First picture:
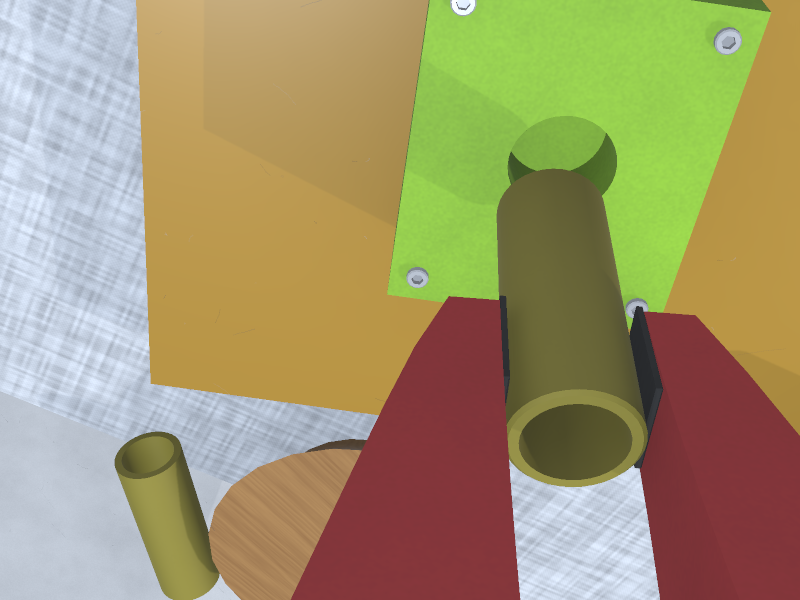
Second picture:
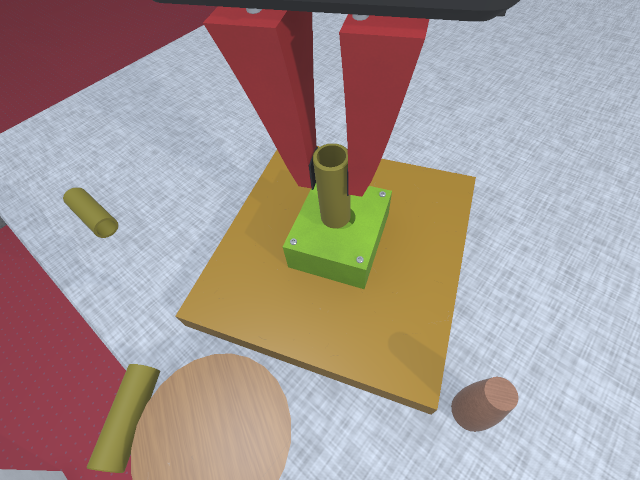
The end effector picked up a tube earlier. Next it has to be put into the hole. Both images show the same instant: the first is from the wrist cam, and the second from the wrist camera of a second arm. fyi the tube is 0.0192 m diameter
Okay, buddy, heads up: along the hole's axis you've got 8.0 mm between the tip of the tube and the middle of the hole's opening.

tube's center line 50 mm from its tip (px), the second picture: (331,162)
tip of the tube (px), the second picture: (335,215)
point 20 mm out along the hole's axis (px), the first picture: (571,222)
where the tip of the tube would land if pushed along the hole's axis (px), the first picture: (547,193)
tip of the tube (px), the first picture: (550,214)

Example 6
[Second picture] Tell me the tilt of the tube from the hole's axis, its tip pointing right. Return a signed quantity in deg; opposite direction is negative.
0.8
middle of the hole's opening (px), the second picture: (340,217)
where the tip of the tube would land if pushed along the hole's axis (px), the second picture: (336,223)
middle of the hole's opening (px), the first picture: (562,166)

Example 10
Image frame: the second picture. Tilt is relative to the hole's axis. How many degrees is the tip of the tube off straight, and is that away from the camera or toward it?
3.9°, away from the camera

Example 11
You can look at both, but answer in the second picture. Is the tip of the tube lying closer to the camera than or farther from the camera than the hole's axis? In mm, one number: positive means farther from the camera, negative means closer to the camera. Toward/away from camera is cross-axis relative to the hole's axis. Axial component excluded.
-5.0

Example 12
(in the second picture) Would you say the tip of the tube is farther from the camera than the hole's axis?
no
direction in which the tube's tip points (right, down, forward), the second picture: [0.08, 0.50, 0.86]
